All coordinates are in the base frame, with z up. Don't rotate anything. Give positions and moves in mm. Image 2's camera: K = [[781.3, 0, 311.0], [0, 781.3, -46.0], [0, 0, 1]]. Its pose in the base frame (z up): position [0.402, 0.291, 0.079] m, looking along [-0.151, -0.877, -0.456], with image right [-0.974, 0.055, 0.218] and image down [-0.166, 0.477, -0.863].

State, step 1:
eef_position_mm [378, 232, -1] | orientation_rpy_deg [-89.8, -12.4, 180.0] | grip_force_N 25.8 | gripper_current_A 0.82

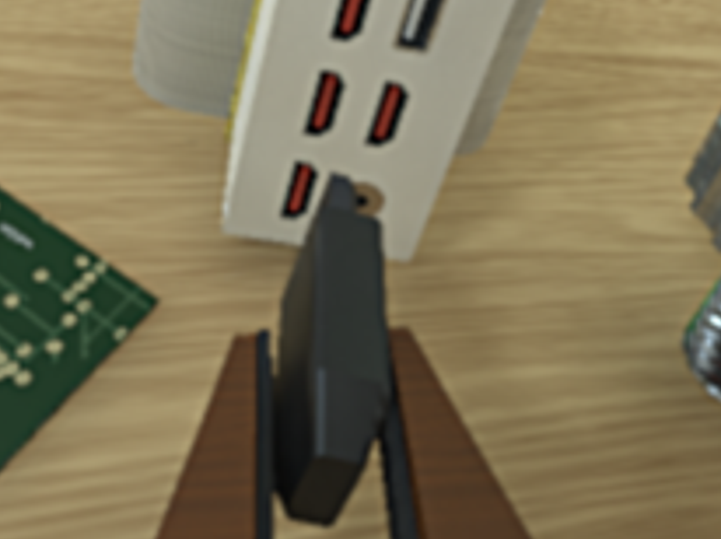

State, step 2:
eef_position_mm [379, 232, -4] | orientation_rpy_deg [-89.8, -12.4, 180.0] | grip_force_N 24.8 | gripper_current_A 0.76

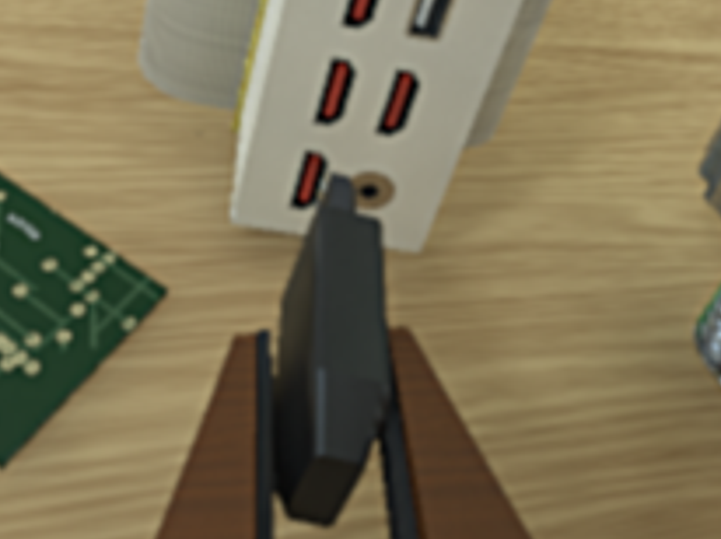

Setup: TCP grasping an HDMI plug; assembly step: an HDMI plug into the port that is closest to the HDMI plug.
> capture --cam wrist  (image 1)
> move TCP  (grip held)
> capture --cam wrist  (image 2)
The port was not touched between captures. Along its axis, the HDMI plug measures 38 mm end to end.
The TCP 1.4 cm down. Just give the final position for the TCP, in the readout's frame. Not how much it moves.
[379, 232, -18]
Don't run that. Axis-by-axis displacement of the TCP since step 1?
[1, 0, -3]
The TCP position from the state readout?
[379, 232, -4]
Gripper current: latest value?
0.76 A
